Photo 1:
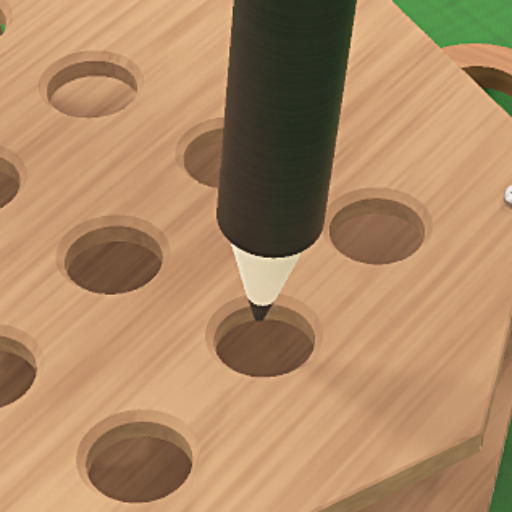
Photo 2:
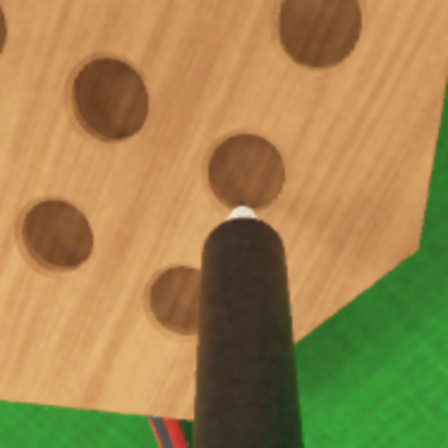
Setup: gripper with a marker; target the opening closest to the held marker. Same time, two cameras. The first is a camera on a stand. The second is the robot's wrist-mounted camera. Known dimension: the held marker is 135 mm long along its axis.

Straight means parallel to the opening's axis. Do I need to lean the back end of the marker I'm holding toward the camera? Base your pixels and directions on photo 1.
No.
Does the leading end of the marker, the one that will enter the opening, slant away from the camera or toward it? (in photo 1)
away
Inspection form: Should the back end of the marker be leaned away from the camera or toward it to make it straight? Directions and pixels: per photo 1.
The back end should be leaned 7° away from the camera.
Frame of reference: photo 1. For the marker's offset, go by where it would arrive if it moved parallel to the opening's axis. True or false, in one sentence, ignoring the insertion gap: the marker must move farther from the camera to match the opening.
True, it must move farther from the camera.
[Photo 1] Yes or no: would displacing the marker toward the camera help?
No
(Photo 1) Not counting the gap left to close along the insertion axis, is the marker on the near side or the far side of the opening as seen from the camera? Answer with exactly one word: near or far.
near
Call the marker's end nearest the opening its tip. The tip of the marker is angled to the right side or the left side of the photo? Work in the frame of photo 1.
It is angled to the left side.
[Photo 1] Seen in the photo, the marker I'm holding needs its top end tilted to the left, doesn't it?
Yes
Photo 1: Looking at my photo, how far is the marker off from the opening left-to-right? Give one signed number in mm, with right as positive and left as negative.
-0.7 mm
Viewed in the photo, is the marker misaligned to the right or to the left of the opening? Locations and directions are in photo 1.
Left
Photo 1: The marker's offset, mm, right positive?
-0.7 mm
